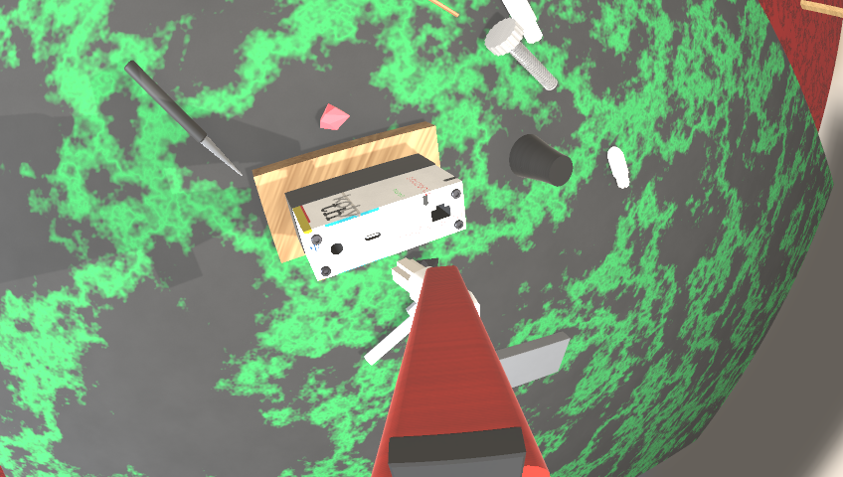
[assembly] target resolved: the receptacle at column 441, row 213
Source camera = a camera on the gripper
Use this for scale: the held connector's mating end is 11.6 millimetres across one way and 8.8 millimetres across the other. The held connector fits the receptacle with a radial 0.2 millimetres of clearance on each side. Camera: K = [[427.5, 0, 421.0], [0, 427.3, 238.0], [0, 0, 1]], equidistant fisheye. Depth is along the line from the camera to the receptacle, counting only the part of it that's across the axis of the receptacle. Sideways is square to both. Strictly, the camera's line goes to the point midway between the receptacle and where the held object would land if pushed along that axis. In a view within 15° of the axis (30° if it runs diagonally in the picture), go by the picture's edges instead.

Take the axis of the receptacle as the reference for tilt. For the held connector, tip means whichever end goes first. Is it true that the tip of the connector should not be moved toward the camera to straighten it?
Yes
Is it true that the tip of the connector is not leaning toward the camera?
No
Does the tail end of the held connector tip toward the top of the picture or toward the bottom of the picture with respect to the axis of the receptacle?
up
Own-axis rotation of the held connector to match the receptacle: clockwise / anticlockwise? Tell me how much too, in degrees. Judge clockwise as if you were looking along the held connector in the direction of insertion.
anticlockwise, 2°
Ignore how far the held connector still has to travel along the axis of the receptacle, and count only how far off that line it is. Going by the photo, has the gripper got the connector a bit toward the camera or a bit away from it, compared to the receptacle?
A bit toward the camera, 19.4 mm.
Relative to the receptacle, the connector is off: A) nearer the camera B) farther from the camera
A
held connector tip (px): [402, 269]
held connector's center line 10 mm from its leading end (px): [414, 278]
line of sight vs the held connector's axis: 42°
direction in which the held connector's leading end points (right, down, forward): [-0.58, -0.33, 0.74]
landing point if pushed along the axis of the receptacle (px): [376, 237]
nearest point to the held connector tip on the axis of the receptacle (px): [474, 240]
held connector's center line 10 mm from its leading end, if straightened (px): [411, 280]
